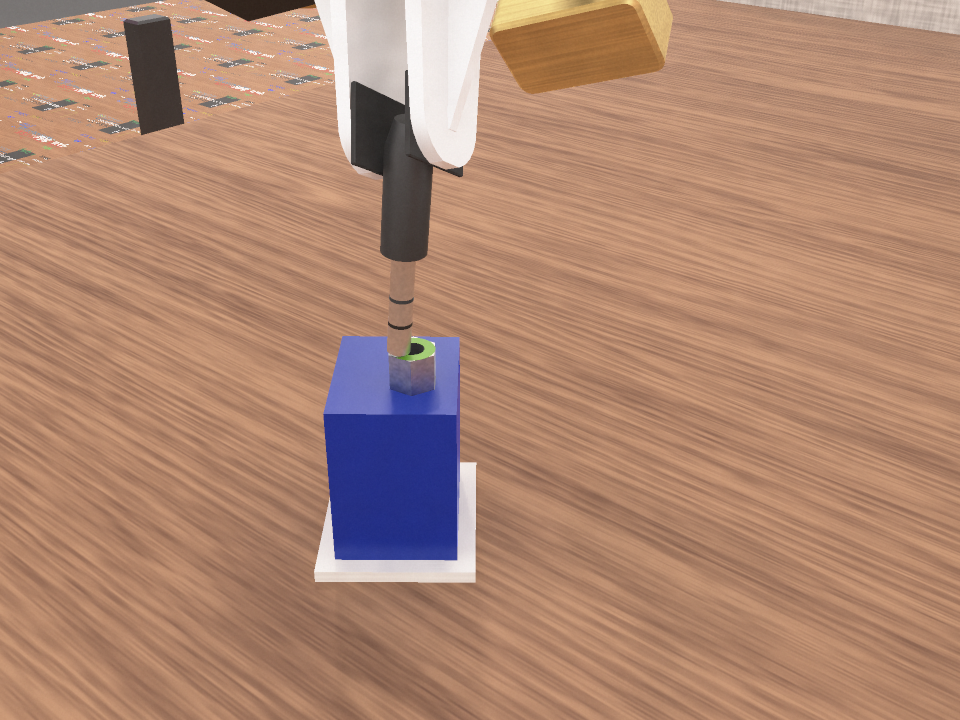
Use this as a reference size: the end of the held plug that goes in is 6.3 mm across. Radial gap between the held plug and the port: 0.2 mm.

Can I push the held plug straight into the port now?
No. Swing the held plug's rear end 4° left and 2° farther from the camera, pivoting on its leading end. Shift the held plug 3.6 mm right and 2.6 mm farther from the camera. Then slide it straight in.
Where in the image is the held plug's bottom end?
(398, 353)
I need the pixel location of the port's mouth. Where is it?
(412, 349)
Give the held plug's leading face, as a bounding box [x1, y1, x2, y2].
[390, 348, 406, 357]
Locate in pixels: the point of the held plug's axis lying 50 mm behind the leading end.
(407, 176)
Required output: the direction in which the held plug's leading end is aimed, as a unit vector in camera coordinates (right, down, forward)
[-0.09, 0.85, 0.52]
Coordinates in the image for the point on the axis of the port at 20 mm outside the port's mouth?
(410, 281)
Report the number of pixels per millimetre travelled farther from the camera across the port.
1.8
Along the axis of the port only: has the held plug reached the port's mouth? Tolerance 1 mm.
yes
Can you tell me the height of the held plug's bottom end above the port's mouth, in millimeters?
0.3 mm
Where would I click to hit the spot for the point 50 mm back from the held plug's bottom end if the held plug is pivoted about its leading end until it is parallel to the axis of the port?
(392, 172)
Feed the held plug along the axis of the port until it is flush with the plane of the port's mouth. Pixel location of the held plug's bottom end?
(398, 354)
